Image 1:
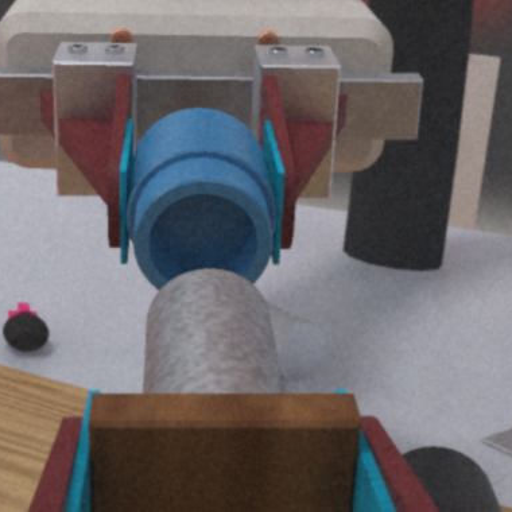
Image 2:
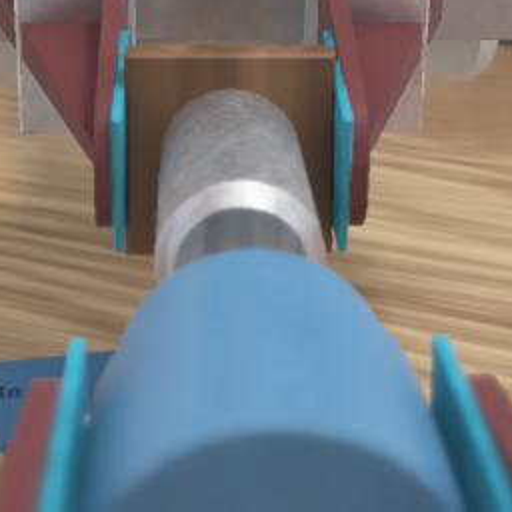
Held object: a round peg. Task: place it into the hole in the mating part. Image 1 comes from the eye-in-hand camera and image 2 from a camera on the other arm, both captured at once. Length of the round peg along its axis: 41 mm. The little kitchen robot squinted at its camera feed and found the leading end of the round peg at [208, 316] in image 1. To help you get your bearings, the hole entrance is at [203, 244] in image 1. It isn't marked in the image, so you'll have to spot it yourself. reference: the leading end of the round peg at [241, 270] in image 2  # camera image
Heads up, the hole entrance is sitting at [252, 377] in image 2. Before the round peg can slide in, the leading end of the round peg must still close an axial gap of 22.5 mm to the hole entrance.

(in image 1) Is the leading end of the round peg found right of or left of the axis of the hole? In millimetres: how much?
0 mm
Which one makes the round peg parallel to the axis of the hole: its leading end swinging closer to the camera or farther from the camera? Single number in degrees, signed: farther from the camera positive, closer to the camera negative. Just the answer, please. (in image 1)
0
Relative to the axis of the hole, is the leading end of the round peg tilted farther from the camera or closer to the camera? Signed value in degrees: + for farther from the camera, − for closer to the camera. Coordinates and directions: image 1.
0
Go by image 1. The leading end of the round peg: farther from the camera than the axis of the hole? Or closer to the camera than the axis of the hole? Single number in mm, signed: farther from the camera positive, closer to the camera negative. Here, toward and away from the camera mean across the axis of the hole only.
0
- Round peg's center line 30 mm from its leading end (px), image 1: [217, 458]
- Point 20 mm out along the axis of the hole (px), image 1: [207, 307]
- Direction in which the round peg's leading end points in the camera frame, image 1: [-0.04, -0.36, 0.93]
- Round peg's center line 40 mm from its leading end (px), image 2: [229, 145]
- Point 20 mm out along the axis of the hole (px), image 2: [242, 280]
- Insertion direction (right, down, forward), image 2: [0.04, 0.18, -0.98]
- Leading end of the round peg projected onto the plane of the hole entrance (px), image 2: [252, 377]
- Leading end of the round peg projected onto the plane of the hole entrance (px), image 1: [203, 244]
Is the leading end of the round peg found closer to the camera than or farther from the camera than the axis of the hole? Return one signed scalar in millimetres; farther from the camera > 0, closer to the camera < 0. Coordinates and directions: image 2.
0
